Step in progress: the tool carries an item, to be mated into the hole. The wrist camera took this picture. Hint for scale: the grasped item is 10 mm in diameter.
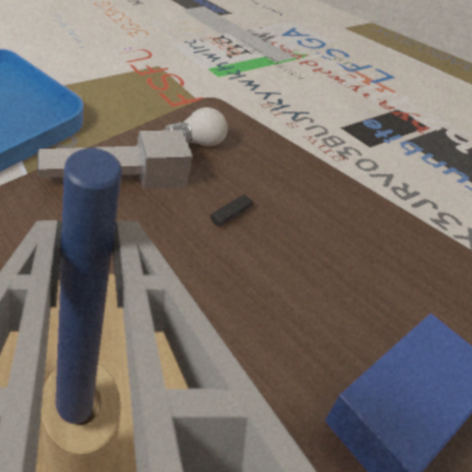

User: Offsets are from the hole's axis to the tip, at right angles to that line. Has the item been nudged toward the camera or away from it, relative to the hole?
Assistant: Toward it
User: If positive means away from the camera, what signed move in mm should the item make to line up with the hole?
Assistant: +2.2 mm
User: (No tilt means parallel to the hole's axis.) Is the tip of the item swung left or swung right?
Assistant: It's swung left.
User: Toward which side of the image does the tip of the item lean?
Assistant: Left
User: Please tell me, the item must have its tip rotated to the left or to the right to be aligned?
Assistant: To the right.
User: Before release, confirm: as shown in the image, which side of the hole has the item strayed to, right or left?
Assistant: Left
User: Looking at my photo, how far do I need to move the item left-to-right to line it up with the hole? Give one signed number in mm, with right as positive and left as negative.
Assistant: +1.8 mm
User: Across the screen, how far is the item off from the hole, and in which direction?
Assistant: 1.8 mm to the left
